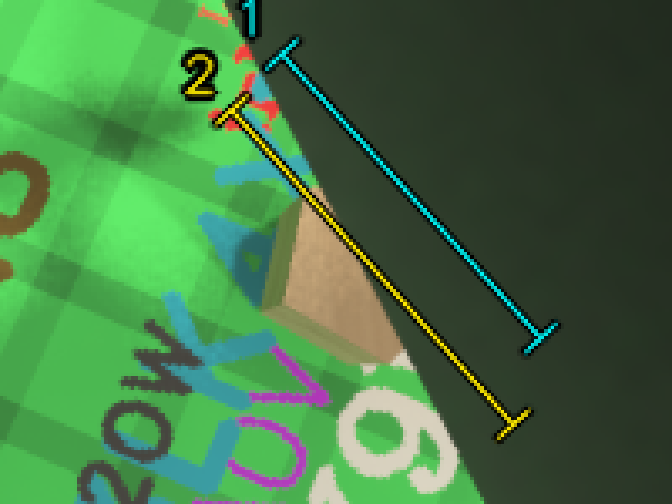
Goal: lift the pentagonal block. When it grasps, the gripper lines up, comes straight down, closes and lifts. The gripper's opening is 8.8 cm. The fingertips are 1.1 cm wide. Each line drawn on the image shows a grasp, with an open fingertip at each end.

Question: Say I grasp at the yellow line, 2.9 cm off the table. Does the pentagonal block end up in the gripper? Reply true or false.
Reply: true
